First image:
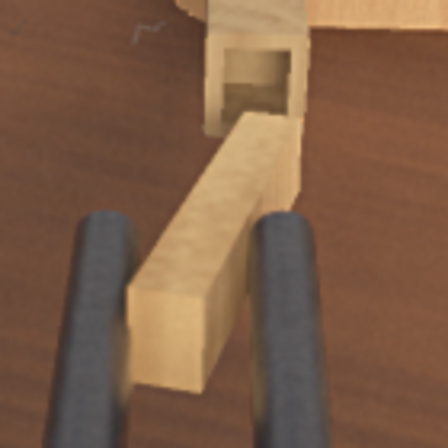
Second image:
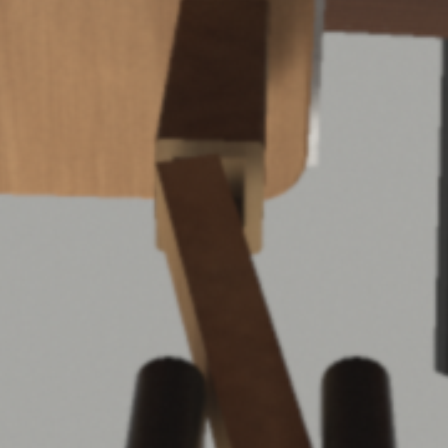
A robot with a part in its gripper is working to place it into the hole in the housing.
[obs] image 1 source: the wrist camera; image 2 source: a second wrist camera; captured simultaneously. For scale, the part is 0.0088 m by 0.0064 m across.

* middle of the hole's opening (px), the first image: (255, 87)
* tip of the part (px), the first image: (271, 151)
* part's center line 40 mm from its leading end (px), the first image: (171, 328)
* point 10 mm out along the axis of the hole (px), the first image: (257, 136)
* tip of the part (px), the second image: (187, 190)
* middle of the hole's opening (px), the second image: (209, 198)
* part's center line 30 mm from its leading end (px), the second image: (254, 421)
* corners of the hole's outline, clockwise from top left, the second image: (172, 156), (245, 158), (244, 239), (173, 237)
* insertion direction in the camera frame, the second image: [0.00, -0.47, 0.88]
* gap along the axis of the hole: 6.2 mm
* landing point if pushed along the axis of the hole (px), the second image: (191, 160)
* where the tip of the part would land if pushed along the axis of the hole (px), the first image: (270, 120)
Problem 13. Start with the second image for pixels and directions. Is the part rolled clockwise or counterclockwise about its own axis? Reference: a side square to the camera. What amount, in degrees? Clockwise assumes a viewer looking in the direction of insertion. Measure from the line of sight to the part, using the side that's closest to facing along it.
clockwise, 11 degrees
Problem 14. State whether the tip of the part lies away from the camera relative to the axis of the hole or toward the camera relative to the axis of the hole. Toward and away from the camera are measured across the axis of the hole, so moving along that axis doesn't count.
toward
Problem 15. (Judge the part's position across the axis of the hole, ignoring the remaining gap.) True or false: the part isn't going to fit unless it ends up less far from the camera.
False
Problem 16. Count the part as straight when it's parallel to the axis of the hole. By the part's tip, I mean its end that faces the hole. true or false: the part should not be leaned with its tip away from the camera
false
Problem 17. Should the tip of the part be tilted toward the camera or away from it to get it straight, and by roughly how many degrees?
Away from the camera, 10°
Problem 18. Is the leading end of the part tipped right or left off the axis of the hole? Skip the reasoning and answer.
left
